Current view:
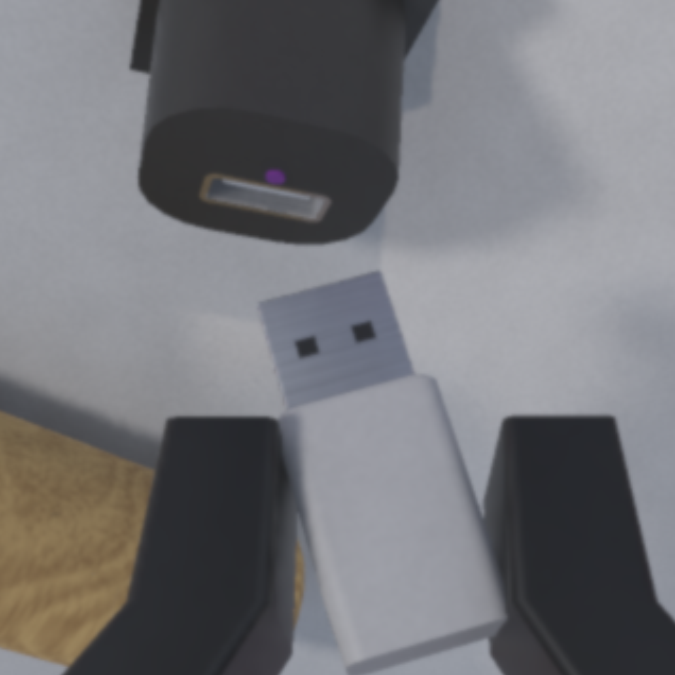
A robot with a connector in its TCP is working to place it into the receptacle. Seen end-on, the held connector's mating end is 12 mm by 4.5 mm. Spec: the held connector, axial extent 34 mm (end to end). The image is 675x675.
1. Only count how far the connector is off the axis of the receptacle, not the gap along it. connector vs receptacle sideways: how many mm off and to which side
6.2 mm, right
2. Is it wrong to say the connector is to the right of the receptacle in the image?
No
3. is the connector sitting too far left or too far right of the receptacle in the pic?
too far right
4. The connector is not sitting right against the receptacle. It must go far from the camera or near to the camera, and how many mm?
Far from the camera, by 12.8 mm.
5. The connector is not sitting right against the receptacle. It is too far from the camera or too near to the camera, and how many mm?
Too near to the camera, by 12.8 mm.
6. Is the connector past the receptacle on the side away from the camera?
No
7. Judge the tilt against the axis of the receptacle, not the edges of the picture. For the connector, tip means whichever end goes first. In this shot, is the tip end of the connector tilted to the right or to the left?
It's tilted to the left.
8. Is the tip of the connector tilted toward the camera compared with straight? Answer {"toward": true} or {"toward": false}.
{"toward": false}
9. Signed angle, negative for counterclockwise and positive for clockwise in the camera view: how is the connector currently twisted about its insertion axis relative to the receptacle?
-18°
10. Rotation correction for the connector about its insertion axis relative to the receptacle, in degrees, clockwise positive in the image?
+18
